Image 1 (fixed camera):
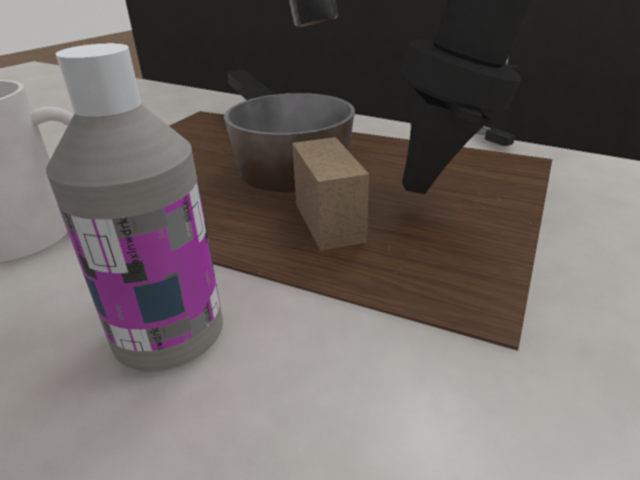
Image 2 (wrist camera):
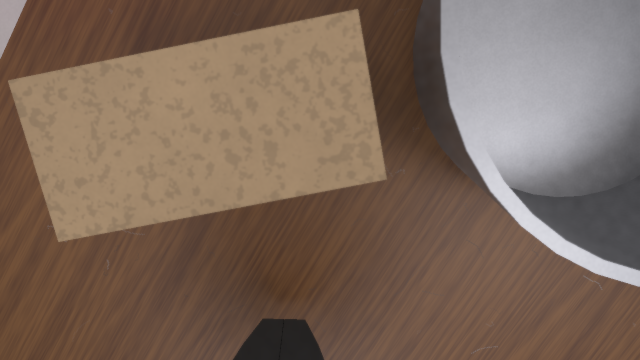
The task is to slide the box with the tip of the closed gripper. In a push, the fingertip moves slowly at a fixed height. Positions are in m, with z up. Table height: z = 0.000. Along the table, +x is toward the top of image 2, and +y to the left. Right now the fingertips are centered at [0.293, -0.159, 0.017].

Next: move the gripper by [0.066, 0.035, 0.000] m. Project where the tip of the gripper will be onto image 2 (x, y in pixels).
[168, 137]

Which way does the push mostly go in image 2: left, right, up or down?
up

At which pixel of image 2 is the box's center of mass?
[229, 126]

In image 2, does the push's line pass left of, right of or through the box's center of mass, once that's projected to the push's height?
Left of it

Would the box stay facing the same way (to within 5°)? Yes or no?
No

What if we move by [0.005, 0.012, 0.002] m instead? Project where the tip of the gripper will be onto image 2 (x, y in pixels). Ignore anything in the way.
[248, 323]
